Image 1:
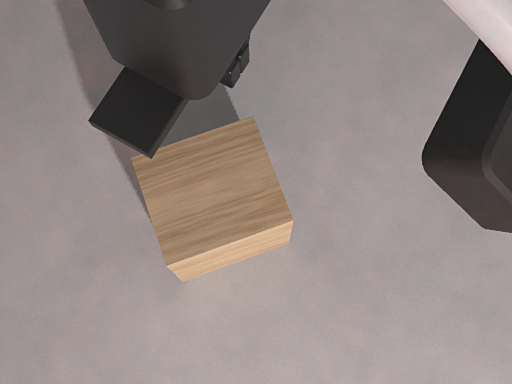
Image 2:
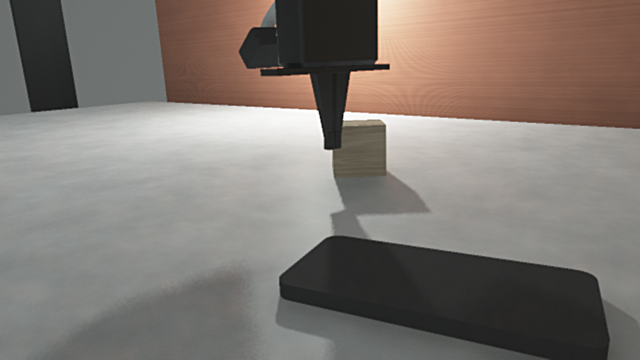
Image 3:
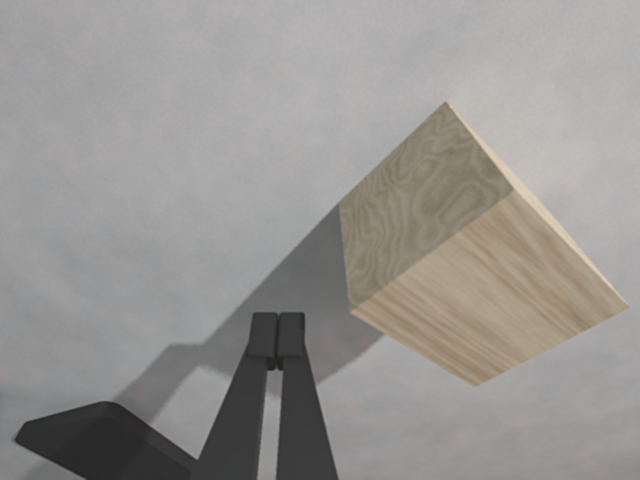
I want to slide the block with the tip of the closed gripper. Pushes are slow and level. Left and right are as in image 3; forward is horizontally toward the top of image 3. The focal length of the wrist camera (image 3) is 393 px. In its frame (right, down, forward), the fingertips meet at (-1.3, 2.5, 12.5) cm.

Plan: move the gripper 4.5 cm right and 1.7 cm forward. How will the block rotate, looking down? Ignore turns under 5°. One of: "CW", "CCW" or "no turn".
no turn

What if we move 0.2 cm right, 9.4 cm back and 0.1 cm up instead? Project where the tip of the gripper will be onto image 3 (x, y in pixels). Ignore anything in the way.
(296, 455)

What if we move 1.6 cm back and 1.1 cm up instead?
(280, 377)
